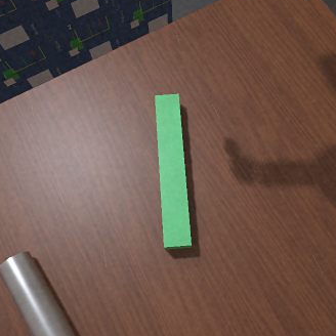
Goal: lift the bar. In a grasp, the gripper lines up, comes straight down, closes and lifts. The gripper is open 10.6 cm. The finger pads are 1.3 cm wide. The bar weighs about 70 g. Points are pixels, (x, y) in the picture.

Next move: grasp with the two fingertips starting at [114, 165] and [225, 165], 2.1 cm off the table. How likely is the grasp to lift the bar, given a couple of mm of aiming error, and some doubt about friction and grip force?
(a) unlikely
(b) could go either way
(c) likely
b
